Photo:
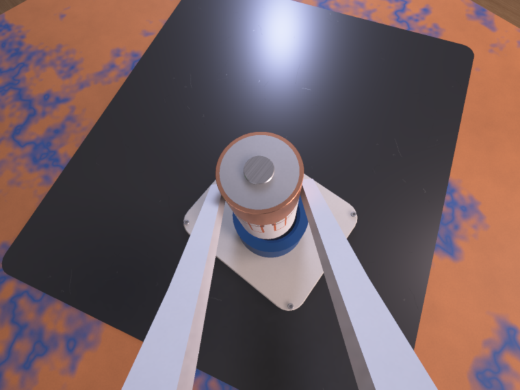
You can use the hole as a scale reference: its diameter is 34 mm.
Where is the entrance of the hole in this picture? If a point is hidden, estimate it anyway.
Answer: (270, 213)
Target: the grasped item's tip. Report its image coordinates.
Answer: (267, 210)
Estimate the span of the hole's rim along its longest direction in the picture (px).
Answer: 53 px
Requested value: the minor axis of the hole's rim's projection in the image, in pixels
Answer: 51 px
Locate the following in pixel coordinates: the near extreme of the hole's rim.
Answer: (270, 240)
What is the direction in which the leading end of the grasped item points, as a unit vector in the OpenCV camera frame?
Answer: [0.07, 0.30, 0.95]
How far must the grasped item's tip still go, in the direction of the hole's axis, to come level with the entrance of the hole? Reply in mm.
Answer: 16.0 mm
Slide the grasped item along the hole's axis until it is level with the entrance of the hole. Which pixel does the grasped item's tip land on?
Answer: (267, 217)
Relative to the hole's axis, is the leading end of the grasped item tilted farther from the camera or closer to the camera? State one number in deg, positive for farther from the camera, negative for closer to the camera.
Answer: 2
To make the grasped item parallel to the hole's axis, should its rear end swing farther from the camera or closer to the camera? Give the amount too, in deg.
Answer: Farther, 2°
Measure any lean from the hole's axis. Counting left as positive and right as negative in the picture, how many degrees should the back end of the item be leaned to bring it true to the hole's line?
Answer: -2°
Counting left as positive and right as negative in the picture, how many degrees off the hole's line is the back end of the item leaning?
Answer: 2°
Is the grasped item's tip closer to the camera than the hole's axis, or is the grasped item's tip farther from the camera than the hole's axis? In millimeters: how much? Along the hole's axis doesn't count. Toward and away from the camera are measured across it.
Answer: Closer, 2.7 mm
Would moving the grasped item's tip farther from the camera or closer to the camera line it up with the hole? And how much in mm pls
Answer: Farther, 2.7 mm
